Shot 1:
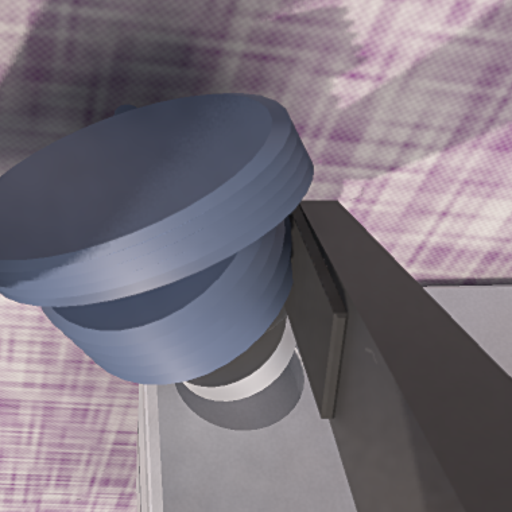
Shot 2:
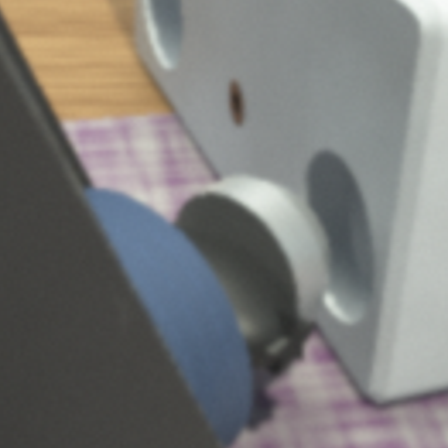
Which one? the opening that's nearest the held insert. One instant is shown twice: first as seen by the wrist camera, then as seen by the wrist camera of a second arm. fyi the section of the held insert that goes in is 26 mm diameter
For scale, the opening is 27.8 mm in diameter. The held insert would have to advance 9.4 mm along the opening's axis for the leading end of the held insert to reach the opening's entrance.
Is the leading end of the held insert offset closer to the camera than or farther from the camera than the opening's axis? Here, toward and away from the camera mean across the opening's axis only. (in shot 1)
closer
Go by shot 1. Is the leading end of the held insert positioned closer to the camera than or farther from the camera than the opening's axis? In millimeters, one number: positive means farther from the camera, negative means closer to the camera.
-1.1
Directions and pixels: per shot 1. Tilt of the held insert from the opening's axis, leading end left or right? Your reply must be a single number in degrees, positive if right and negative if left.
26
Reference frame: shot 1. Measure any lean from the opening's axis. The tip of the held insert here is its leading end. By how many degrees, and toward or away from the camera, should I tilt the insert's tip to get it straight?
8 degrees, toward the camera.
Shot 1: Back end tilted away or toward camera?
toward
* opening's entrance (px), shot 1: (238, 370)
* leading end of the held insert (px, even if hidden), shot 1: (242, 351)
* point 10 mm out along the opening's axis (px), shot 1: (243, 344)
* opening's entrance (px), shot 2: (336, 237)
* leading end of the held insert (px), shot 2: (282, 242)
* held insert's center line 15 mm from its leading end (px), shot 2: (216, 282)
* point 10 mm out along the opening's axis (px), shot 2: (277, 248)
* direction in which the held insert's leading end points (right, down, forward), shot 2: [0.72, -0.45, 0.53]
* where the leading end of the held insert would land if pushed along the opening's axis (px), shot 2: (337, 232)
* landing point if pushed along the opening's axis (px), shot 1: (237, 374)
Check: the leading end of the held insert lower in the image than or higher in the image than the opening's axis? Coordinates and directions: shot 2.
higher
